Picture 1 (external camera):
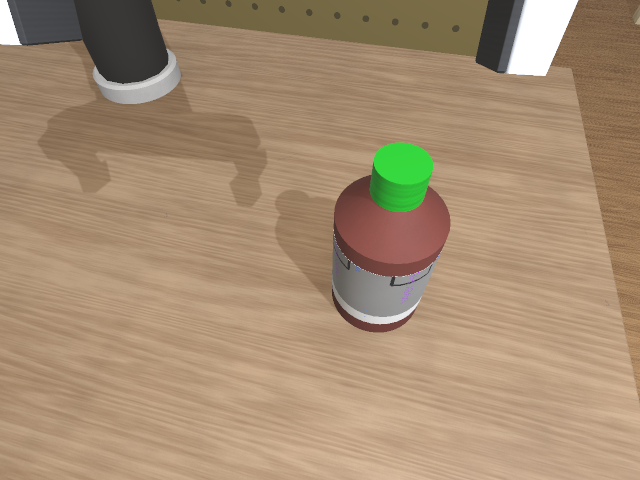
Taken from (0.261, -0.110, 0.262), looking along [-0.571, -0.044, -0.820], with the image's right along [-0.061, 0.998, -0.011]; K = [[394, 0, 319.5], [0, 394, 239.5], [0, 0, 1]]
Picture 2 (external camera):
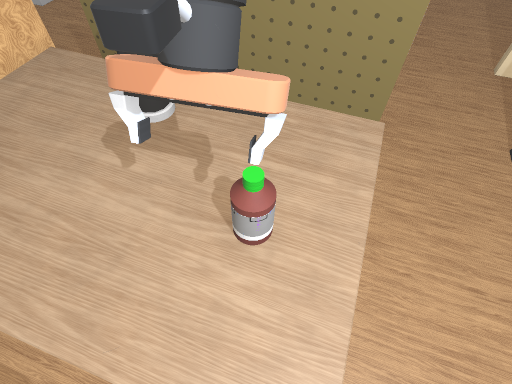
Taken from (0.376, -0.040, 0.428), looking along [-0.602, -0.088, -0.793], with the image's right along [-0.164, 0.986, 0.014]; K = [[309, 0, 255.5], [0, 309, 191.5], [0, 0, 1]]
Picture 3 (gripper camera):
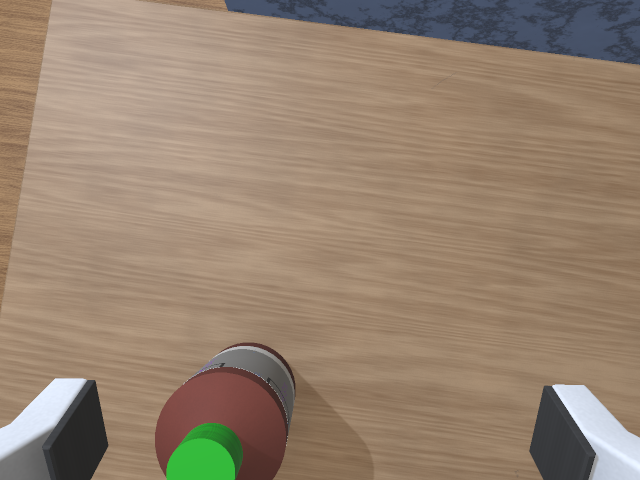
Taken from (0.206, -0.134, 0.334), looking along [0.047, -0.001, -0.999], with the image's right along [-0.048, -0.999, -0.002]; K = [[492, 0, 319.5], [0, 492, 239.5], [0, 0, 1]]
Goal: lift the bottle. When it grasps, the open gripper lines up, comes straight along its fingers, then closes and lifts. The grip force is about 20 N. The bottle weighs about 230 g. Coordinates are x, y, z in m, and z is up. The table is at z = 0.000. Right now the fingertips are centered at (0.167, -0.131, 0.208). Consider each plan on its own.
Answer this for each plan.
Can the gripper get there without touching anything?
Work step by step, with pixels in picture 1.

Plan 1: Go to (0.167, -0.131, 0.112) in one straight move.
Path of the gripper's tip: (262, 54) to (289, 258)
Height above the table: 0.208 m to 0.112 m
Nothing is in the way.
Answer: Yes

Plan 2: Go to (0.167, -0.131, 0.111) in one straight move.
Path of the gripper's tip: (262, 54) to (290, 259)
Height above the table: 0.208 m to 0.111 m
Nothing is in the way.
Answer: Yes
